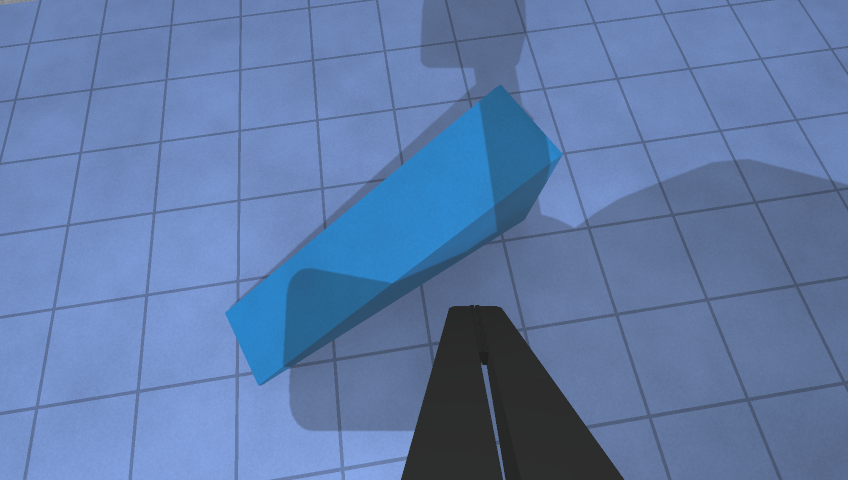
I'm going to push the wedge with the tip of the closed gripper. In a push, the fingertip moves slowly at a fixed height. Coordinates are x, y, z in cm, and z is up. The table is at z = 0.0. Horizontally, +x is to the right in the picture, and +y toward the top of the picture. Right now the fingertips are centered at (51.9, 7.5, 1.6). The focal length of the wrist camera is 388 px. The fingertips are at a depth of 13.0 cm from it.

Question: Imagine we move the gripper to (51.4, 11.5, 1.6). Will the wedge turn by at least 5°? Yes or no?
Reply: Yes

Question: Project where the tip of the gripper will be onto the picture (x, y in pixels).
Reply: (456, 204)

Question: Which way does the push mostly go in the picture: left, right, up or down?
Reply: up
